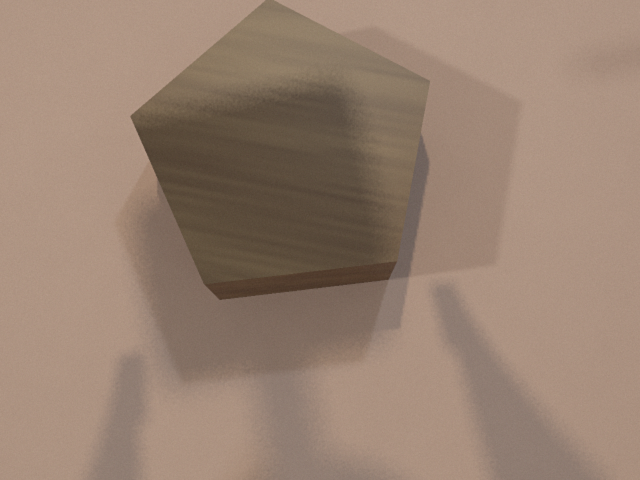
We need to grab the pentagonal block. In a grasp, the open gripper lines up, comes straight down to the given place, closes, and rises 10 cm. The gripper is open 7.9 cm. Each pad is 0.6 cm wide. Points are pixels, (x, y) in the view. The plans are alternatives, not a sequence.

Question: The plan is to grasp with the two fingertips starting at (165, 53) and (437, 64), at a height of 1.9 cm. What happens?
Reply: It slips out as the fingers close.

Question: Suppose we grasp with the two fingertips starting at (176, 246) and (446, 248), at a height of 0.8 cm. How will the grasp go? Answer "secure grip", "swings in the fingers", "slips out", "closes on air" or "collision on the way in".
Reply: secure grip

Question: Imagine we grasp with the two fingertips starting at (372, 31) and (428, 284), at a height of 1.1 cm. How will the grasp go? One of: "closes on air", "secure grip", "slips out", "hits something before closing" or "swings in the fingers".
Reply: slips out

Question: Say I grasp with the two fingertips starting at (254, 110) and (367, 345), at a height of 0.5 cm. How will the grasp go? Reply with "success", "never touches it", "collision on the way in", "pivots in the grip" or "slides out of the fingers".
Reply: collision on the way in

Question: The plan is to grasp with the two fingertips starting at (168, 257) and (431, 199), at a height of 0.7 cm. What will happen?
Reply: It's held firmly, and lifts cleanly.

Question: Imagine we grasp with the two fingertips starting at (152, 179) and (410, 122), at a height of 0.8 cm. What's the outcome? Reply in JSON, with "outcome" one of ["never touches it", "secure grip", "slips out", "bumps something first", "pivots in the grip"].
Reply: {"outcome": "bumps something first"}

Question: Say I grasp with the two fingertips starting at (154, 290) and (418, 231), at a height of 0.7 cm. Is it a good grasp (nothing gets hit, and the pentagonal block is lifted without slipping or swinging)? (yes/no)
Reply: yes

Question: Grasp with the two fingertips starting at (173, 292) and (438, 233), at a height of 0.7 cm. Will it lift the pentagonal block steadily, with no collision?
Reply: Yes

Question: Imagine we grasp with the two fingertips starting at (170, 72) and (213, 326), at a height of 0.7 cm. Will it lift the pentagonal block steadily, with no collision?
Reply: Yes.

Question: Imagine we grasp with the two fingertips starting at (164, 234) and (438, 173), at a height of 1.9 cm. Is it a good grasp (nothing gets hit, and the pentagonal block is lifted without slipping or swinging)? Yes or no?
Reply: Yes
